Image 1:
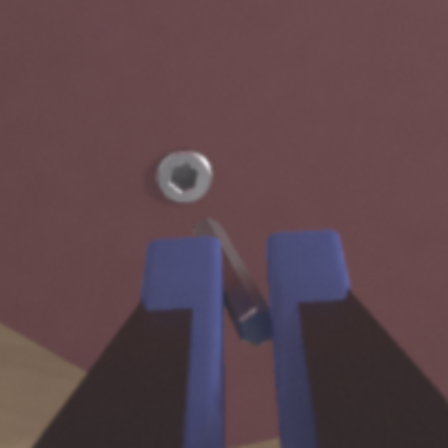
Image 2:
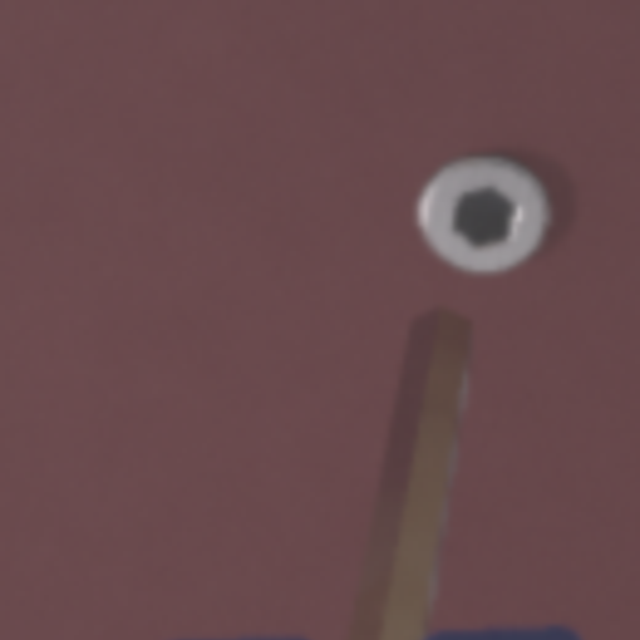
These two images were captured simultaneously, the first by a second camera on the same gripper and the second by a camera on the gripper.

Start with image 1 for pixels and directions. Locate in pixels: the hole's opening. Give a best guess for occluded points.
x=184, y=178
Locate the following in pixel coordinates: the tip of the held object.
x=206, y=231
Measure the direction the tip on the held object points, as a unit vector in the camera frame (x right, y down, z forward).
[-0.15, -0.04, 0.99]
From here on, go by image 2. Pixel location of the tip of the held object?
x=442, y=332
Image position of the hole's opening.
x=484, y=218
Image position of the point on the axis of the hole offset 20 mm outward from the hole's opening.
x=485, y=363
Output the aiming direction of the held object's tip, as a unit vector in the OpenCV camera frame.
[0.13, -0.50, 0.86]
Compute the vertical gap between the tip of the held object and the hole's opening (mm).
18.2 mm
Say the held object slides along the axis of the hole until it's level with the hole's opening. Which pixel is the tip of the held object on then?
x=446, y=203
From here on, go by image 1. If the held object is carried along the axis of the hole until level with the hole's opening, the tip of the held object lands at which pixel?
x=201, y=183
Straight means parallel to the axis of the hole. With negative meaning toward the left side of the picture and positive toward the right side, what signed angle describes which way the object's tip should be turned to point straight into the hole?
+5°
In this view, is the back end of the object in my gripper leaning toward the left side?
No
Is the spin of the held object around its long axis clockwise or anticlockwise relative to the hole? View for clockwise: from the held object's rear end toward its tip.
Anticlockwise
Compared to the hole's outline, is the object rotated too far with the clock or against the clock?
against
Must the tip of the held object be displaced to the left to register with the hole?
Yes
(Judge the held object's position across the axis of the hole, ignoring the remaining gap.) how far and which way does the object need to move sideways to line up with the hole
2.4 mm left
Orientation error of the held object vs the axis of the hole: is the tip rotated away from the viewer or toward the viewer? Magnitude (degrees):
Away, 8 deg
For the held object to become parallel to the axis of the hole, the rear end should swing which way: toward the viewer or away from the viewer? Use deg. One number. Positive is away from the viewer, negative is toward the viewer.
8
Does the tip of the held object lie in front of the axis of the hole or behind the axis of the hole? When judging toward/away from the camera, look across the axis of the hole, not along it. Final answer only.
Behind
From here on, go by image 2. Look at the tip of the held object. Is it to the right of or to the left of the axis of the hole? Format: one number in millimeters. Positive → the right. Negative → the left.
-2.5
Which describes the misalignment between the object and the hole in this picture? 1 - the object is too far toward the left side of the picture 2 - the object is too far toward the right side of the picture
1
